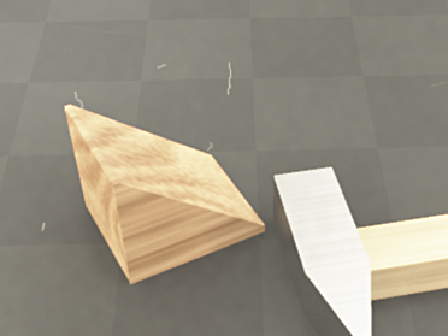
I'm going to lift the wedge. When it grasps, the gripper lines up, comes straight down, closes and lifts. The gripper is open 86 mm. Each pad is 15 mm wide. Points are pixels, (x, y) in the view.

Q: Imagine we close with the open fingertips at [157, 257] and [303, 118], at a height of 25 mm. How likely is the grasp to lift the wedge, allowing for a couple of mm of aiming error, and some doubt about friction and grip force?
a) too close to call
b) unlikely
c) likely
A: b
